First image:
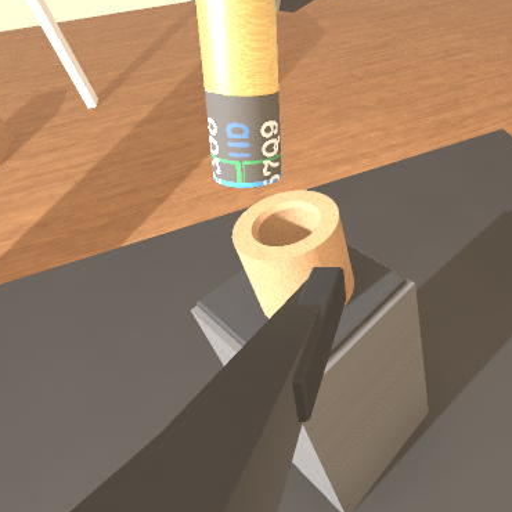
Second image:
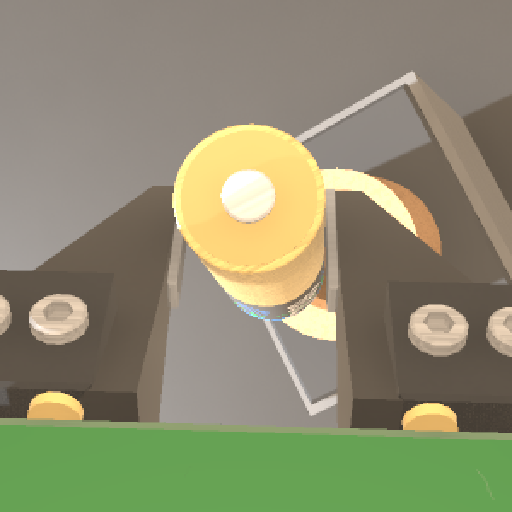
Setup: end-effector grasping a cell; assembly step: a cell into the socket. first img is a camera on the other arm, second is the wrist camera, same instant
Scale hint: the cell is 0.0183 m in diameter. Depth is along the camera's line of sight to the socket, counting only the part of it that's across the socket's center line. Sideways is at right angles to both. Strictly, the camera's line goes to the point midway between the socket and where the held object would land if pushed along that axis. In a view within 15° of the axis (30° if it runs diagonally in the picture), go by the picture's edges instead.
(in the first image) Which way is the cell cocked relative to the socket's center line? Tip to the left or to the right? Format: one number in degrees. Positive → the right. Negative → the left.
-14

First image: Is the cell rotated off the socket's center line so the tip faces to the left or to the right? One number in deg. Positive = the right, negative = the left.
-14

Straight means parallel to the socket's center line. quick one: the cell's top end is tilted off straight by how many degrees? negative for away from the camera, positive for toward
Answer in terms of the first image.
-9°

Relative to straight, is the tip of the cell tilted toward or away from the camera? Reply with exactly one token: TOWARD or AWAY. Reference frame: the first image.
TOWARD

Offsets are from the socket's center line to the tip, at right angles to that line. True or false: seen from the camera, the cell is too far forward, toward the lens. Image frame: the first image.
True

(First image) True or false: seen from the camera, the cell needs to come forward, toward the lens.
False
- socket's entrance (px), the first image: [286, 222]
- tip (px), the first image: [248, 176]
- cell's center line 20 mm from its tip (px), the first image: [243, 108]
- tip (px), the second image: [273, 269]
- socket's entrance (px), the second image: [333, 254]
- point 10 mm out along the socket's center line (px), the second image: [321, 255]
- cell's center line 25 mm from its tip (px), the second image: [266, 248]
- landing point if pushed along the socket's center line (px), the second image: [304, 266]
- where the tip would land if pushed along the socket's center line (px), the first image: [269, 232]

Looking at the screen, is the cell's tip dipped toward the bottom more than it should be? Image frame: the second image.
Yes

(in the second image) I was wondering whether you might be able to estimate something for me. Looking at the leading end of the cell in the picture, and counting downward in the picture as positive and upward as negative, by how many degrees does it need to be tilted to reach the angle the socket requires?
-10°
